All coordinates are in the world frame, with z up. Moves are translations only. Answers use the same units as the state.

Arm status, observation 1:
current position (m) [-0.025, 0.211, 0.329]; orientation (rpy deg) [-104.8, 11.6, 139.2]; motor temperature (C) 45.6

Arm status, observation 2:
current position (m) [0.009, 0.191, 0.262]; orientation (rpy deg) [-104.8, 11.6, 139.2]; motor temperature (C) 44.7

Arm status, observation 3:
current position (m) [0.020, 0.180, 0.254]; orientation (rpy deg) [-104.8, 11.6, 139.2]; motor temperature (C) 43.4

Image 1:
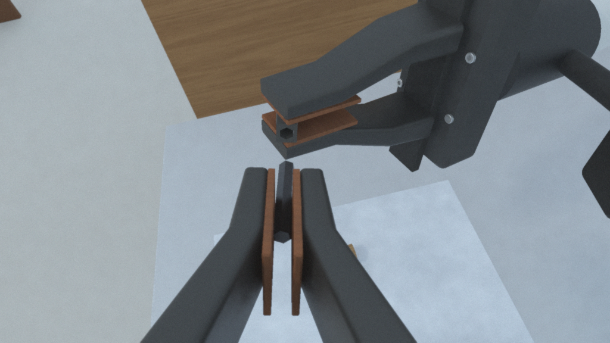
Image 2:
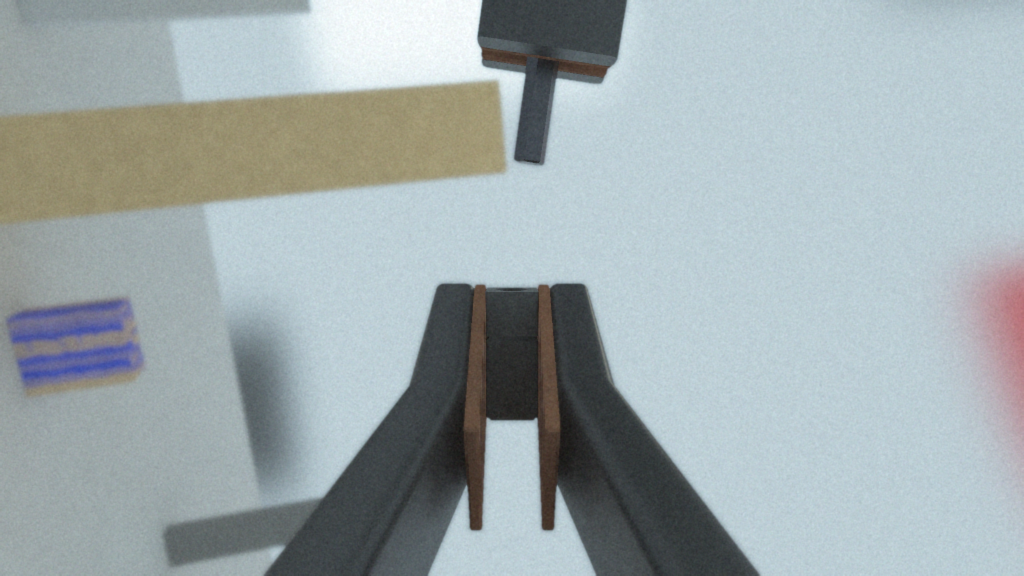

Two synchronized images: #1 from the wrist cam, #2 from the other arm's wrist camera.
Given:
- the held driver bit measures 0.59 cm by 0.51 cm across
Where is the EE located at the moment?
[0.020, 0.180, 0.254]

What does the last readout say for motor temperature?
43.4 C

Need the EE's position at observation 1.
[-0.025, 0.211, 0.329]
